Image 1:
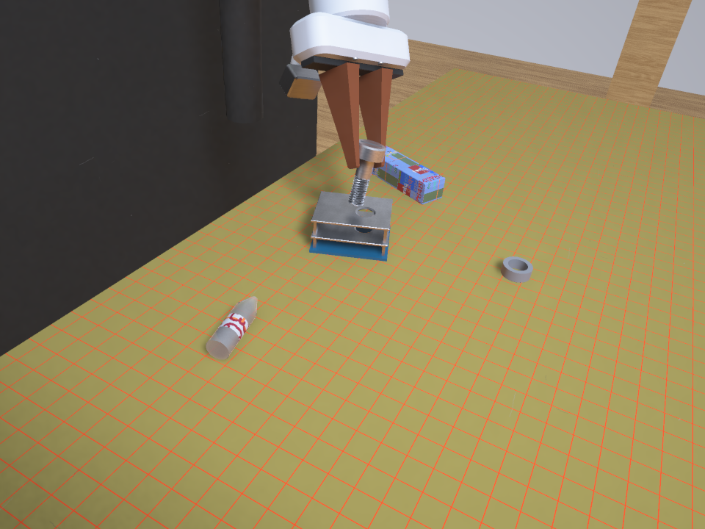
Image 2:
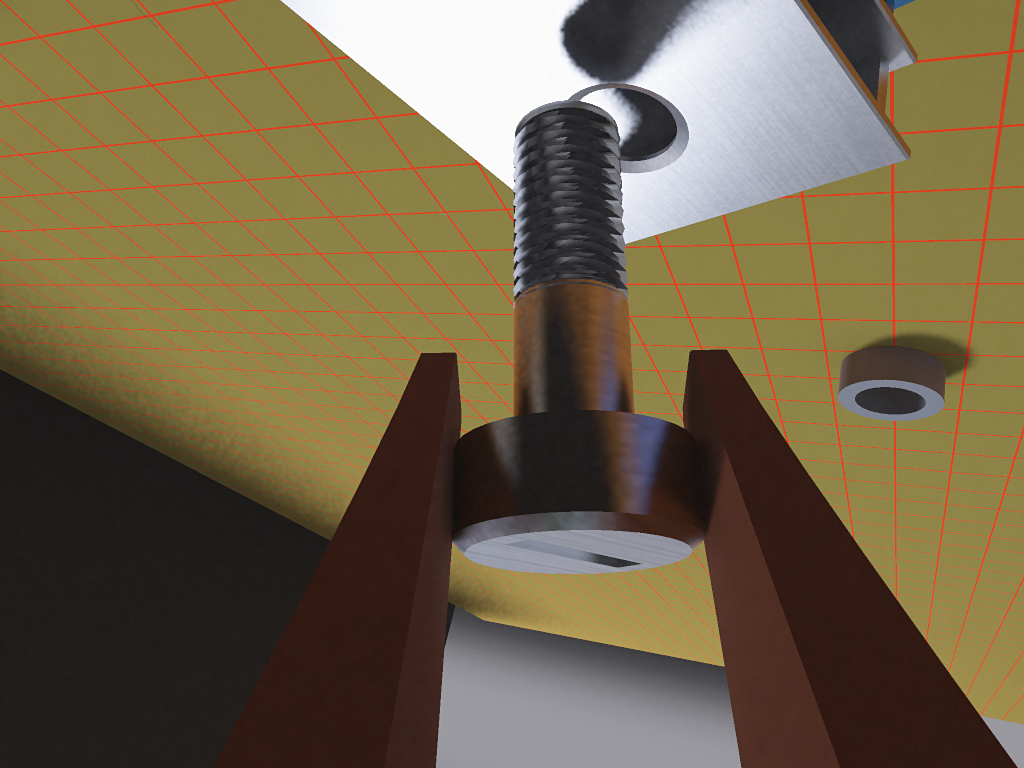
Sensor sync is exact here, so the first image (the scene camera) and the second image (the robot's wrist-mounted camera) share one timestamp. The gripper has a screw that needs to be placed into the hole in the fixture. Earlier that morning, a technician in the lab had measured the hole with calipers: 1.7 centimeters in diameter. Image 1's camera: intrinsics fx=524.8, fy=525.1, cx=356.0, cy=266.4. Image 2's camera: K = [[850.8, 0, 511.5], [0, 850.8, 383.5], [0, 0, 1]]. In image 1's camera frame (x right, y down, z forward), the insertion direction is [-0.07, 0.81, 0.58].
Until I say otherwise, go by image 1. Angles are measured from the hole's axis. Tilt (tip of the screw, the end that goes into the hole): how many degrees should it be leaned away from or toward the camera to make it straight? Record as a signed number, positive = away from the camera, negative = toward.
9°
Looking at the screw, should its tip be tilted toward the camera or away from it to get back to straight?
away
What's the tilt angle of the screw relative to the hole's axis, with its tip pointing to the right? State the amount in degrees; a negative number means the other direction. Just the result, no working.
-10
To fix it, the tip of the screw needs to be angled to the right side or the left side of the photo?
It needs to be angled to the right side.
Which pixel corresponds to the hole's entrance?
(365, 211)
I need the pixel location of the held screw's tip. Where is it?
(355, 203)
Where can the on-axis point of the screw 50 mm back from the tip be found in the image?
(368, 156)
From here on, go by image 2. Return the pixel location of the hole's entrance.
(622, 131)
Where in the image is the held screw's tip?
(566, 133)
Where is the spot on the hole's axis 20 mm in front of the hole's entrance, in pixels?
(598, 235)
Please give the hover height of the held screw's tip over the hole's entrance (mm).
8.7 mm
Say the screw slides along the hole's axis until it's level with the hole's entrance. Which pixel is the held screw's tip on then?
(577, 88)
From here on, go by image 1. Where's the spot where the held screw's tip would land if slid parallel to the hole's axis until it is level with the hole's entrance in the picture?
(354, 210)
